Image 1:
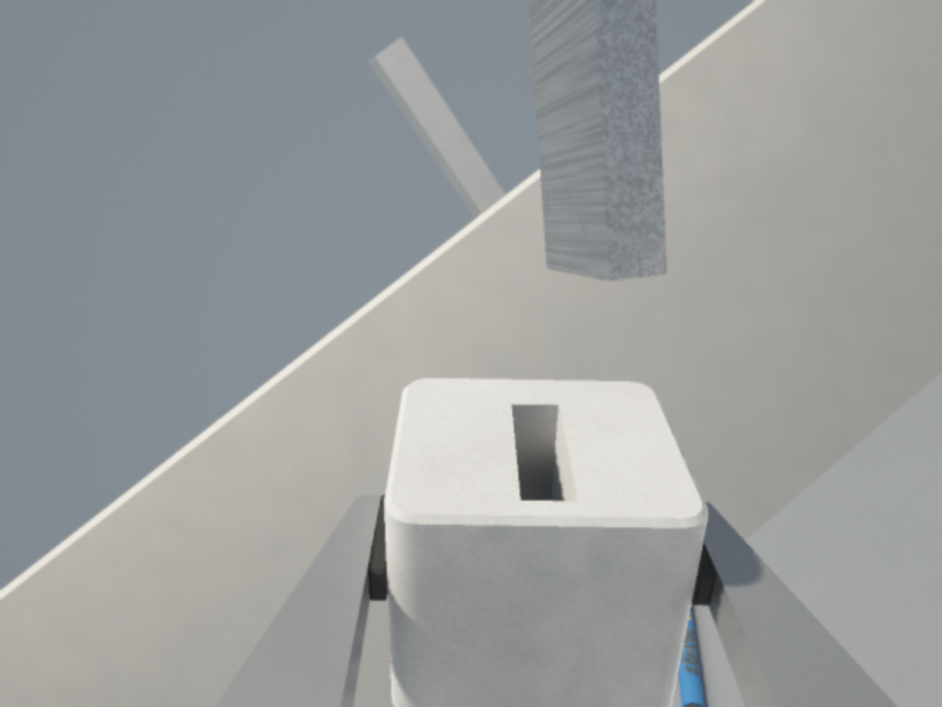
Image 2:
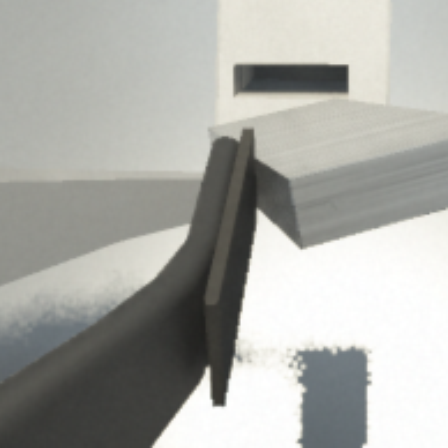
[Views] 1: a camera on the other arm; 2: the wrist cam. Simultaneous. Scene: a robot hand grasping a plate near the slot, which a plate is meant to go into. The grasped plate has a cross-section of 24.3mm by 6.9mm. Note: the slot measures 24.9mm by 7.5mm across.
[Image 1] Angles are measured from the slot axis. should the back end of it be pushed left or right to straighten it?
right

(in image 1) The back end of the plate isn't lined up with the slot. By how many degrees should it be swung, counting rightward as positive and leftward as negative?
+8°

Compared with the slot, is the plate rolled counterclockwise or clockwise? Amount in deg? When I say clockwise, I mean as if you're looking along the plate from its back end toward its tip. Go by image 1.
12° counterclockwise

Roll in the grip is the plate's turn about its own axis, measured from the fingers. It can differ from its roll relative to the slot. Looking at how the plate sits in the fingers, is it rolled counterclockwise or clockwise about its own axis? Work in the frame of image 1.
counterclockwise

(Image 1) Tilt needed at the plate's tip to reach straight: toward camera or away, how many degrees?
Away, 14°

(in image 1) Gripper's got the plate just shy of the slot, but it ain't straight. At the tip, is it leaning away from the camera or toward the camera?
Toward
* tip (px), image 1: (600, 271)
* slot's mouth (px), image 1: (541, 447)
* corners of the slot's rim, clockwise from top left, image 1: (511, 403), (558, 404), (578, 501), (520, 500)
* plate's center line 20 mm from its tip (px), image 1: (590, 108)
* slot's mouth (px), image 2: (291, 81)
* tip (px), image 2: (276, 131)
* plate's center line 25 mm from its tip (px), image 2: (302, 141)
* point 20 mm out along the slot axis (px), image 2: (282, 94)
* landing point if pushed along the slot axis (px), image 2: (288, 108)
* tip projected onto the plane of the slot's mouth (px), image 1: (582, 450)

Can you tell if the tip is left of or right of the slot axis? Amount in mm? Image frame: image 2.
0.5 mm left

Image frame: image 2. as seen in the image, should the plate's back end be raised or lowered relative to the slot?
it should be lowered.

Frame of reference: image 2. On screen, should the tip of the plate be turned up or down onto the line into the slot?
up
